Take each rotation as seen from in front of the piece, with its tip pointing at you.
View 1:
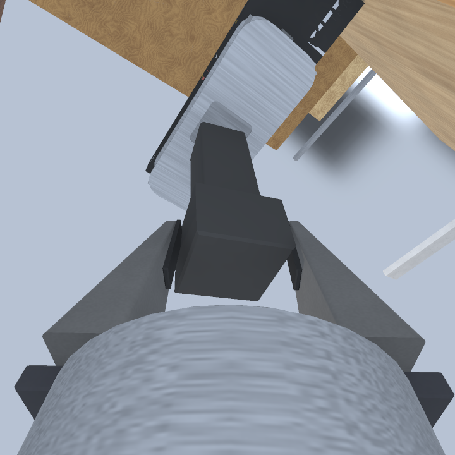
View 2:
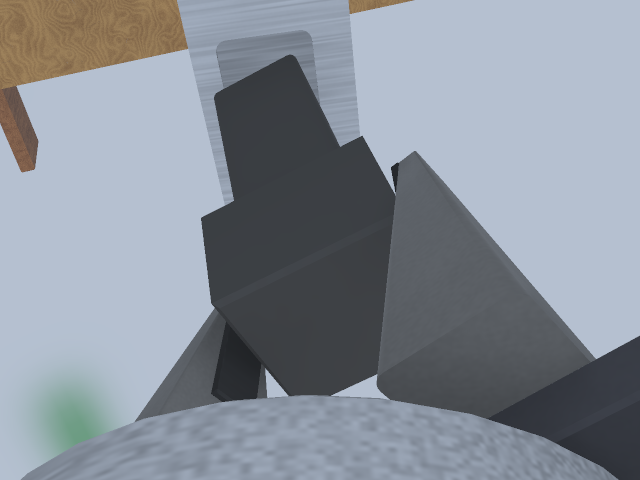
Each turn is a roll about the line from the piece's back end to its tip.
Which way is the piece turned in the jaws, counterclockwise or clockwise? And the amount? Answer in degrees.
18° counterclockwise
